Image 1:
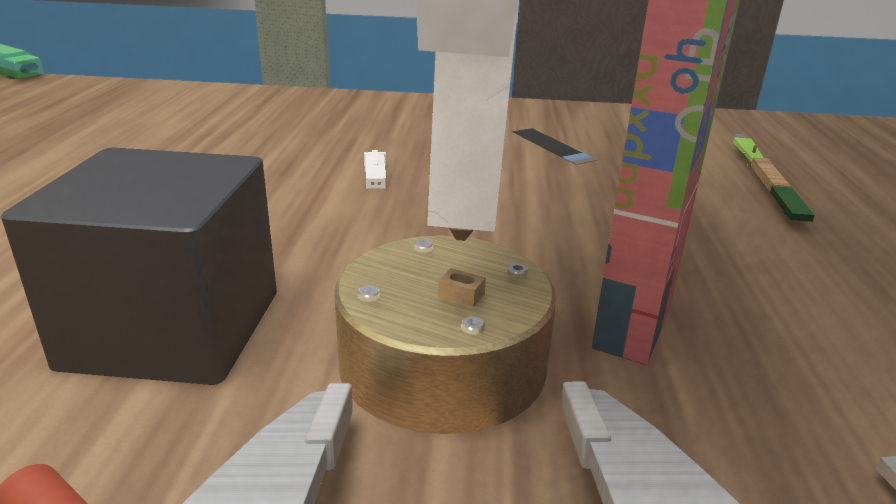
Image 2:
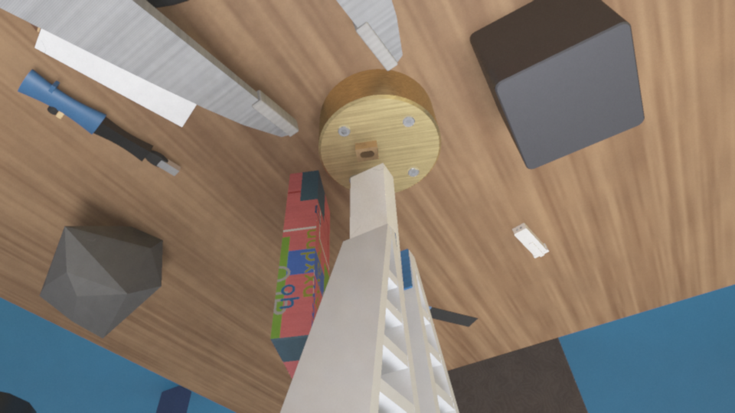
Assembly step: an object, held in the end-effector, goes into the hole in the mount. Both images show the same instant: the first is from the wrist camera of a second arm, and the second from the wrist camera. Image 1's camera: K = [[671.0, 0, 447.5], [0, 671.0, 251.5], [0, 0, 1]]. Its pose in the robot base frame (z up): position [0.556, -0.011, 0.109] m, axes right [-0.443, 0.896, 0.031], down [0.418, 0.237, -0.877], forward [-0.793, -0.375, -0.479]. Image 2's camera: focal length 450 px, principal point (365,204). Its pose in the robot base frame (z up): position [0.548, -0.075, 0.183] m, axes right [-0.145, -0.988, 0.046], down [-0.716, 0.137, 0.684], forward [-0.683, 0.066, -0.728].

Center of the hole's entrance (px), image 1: (462,278)
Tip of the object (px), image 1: (460,239)
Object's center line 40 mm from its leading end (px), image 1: (474,64)
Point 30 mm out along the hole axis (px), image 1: (468,158)
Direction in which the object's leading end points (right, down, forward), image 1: [-0.06, 0.87, 0.49]
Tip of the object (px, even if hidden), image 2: (371,169)
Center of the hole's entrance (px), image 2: (367,154)
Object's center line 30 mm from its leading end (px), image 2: (373,221)
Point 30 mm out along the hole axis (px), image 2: (371,202)
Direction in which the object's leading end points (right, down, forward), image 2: [-0.02, -0.69, 0.73]
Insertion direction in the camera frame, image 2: [-0.05, -0.68, 0.73]
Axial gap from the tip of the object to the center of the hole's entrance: 10 mm
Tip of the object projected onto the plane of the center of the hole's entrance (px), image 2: (370,155)
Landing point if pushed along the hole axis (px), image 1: (458,276)
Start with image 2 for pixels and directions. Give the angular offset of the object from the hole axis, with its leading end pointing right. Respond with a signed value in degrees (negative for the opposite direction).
2
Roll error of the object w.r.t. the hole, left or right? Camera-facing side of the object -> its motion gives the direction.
Left
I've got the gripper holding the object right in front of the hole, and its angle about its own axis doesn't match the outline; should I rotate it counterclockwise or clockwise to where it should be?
Rotate it 22° clockwise.
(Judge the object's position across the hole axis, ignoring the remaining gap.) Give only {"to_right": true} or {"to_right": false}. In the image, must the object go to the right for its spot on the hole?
{"to_right": false}
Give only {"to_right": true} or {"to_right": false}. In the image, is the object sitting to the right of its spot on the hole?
{"to_right": true}
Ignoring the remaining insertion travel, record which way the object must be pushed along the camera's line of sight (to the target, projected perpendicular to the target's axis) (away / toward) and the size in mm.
Toward, 1 mm
